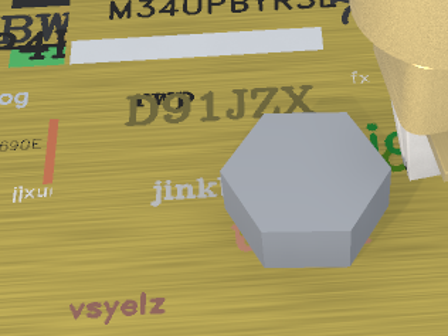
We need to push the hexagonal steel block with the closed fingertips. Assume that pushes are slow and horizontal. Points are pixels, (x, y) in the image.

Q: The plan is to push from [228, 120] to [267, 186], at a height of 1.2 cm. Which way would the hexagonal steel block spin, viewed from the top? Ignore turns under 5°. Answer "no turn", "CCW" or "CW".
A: CCW
